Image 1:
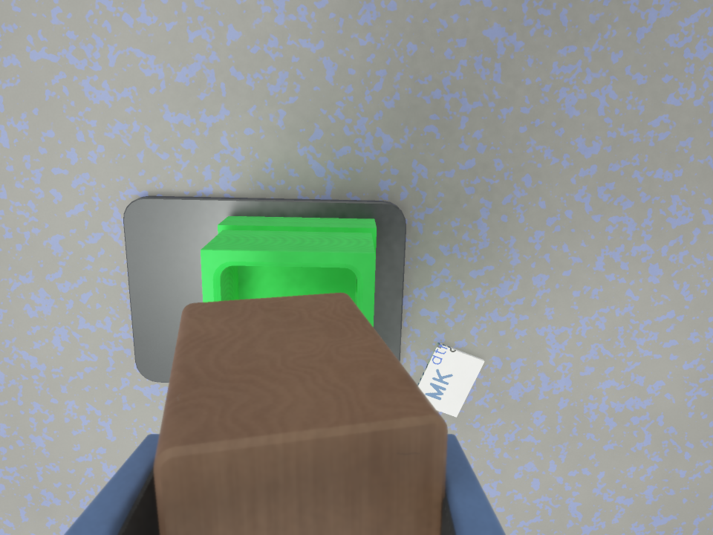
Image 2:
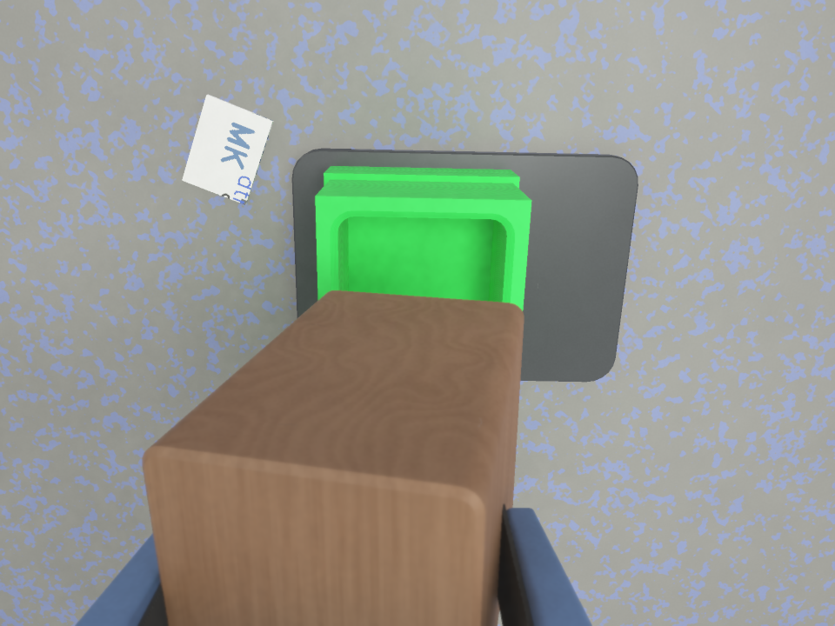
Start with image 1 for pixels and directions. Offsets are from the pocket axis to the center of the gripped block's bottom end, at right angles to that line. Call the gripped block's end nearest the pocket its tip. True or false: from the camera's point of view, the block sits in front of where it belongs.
True
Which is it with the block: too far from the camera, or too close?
Too close to the camera, 6.1 mm.
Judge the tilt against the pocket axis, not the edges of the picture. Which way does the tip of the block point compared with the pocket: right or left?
Left
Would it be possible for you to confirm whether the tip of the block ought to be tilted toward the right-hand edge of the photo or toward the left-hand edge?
It ought to be tilted toward the right-hand edge.
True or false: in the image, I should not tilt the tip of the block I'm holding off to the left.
True
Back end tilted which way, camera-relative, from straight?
Toward the camera.
